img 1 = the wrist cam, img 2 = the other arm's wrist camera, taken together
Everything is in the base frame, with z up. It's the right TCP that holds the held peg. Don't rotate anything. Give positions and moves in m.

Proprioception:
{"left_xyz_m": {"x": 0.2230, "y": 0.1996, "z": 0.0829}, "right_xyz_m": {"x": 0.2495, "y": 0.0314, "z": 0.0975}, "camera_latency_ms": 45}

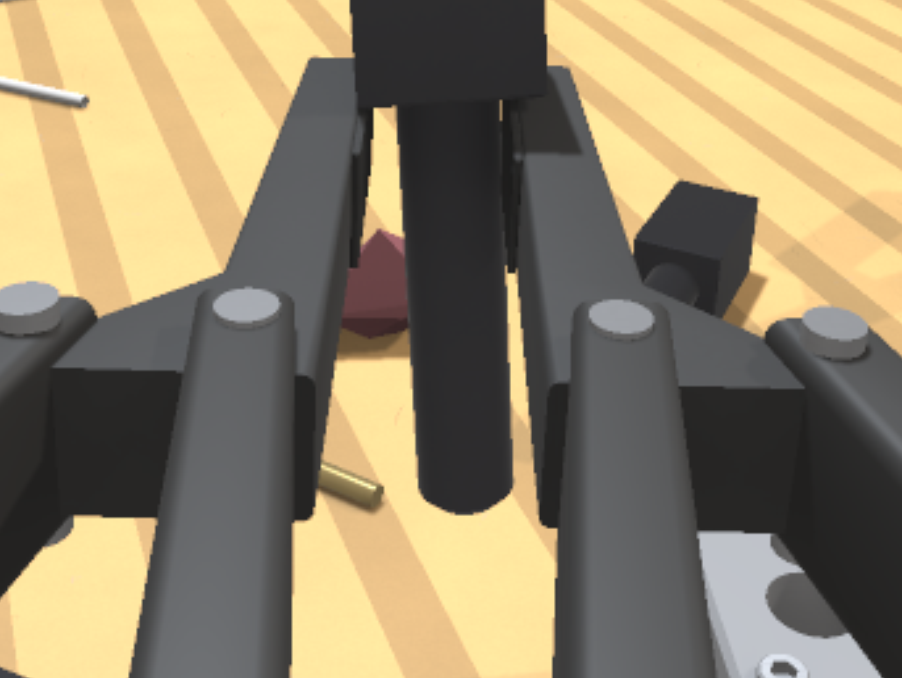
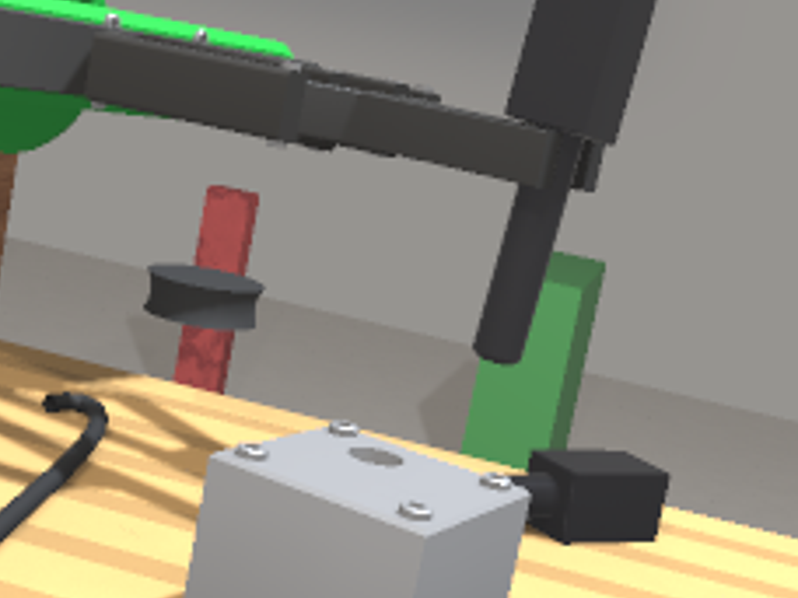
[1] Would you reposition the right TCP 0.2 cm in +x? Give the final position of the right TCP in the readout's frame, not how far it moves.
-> {"x": 0.2515, "y": 0.0314, "z": 0.0975}

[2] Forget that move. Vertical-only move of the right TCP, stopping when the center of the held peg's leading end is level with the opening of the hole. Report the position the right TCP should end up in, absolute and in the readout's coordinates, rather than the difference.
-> {"x": 0.2495, "y": 0.0314, "z": 0.0813}
